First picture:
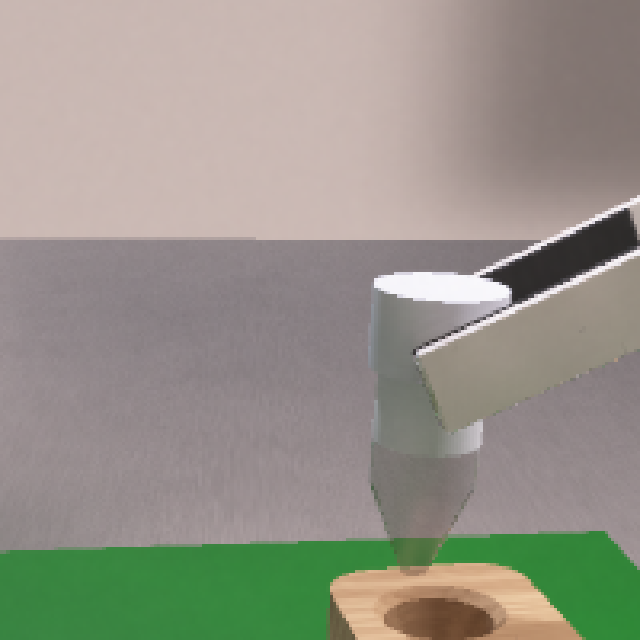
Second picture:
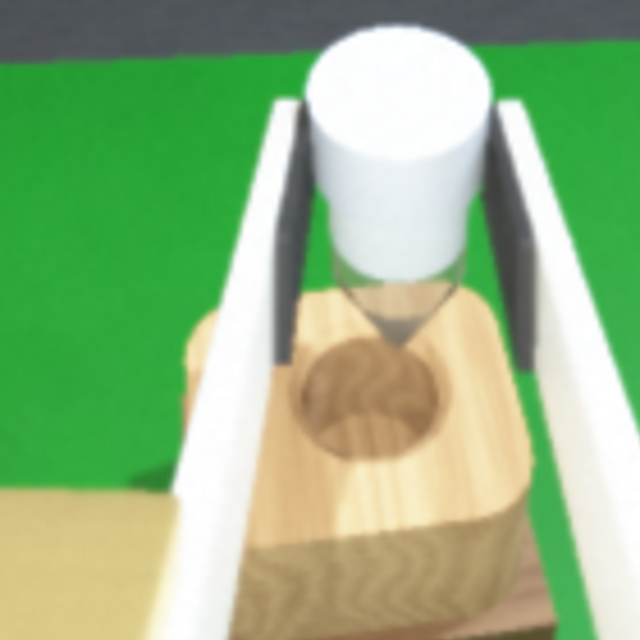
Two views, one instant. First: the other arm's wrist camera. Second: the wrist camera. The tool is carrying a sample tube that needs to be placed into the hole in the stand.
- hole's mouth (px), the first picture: (439, 611)
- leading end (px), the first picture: (412, 570)
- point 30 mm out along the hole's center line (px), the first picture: (452, 451)
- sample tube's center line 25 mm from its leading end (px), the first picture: (426, 437)
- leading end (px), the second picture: (398, 332)
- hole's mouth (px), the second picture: (370, 387)
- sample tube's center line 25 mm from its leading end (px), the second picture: (398, 221)
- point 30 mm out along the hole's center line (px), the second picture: (369, 250)
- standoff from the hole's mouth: 6 mm
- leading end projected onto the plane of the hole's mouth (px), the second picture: (397, 358)
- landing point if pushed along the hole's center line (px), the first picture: (410, 602)
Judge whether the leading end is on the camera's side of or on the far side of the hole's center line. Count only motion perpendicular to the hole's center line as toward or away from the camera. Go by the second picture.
far side
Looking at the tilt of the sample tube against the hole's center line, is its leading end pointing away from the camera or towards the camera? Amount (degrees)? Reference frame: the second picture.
2° away
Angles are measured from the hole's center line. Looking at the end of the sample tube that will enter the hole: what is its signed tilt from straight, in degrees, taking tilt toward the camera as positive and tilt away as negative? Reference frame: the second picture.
-2°
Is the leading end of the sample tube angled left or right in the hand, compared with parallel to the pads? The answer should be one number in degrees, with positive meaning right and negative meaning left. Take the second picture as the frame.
+1
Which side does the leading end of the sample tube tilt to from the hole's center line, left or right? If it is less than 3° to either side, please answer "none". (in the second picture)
none
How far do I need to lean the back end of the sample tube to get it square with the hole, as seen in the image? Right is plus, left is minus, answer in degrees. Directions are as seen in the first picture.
-2°
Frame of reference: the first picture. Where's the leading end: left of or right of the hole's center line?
left
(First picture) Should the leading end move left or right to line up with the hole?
right
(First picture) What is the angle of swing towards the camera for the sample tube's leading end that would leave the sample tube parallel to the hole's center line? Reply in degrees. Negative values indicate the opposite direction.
0
